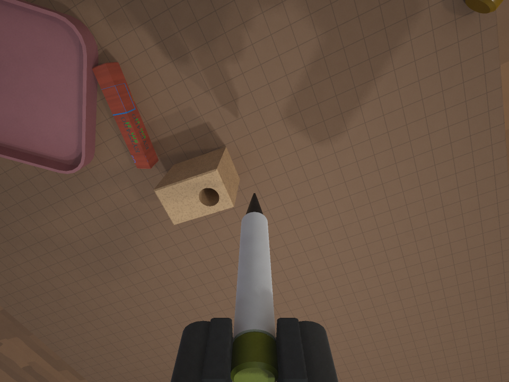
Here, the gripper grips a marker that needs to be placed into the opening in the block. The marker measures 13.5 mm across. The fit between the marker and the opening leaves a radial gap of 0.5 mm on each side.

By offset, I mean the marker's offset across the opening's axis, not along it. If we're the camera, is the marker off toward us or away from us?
toward us
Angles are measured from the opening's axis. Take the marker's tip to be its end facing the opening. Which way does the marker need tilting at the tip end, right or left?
Right
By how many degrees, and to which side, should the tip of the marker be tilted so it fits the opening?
3° to the right
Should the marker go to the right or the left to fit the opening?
It should go to the left.
